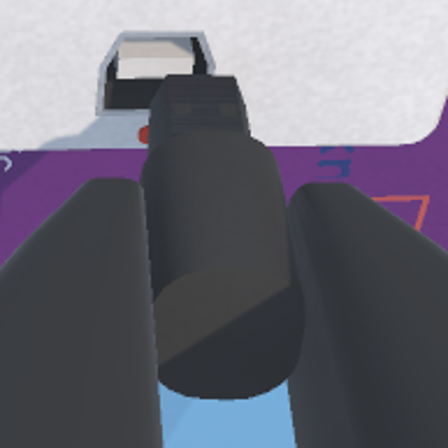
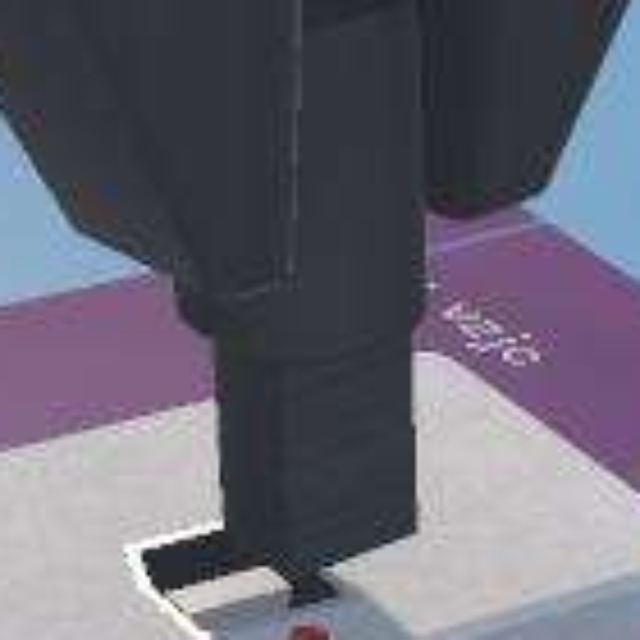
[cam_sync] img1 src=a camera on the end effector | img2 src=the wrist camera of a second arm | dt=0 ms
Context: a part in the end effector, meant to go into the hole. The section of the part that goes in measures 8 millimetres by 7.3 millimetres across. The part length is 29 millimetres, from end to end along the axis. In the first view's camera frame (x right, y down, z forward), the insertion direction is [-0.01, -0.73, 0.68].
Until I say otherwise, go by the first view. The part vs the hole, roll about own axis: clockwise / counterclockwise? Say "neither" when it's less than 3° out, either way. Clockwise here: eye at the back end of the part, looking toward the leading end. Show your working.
Across its leading end, its midline runs from (149, 109) to (244, 111)
Matched to the hole, that would run from (149, 108) to (244, 112)
So it's rolled about 1° counterclockwise
Final answer: neither
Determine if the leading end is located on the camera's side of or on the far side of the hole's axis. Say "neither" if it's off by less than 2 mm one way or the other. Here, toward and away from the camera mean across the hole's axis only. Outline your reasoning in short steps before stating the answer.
The first view: leading end at (196, 110), hole at (156, 74)
The second view: leading end at (310, 535), hole at (230, 576)
Let g be the gap along the axis, d the offset away from the first view's camera, and s the offset to the right in the first view
s ≈ 2.8 mm
In the first view it looks 3.6 mm out along the axis: 0.65 g + 0.76 d - 0.01 s = 3.6
In the second view it looks 2.6 mm out along the axis: 0.85 g - 0.32 d + 0.42 s = 2.6
Solving: g = 2.6 mm, d = 2.5 mm
Final answer: Far side
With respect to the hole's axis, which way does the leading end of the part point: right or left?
Right
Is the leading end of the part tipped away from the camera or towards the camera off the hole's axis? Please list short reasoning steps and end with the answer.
If it were straight, the part would be seen about 42° from end-on
It's seen about 32° from end-on
Its back end leans 42 - 32 = 10° towards the camera, so its leading end points away from the camera
Final answer: Away
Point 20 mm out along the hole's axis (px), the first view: (185, 245)
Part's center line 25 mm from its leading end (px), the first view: (220, 299)
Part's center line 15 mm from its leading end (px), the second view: (298, 262)
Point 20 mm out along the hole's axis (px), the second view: (276, 227)
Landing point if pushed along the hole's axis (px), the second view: (303, 579)
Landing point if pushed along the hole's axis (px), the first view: (192, 90)
